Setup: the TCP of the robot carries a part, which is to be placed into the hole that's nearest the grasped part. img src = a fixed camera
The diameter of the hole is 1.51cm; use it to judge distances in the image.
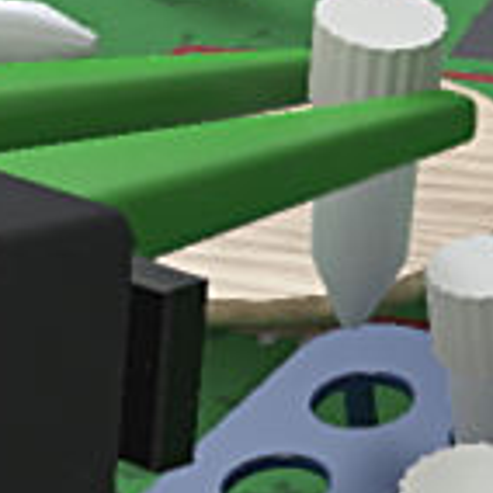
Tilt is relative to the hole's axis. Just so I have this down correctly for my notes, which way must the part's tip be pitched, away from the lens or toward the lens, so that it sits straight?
Toward
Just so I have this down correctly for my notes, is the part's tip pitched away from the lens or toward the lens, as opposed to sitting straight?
Away
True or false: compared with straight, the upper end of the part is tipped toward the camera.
True
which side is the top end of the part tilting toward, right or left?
right
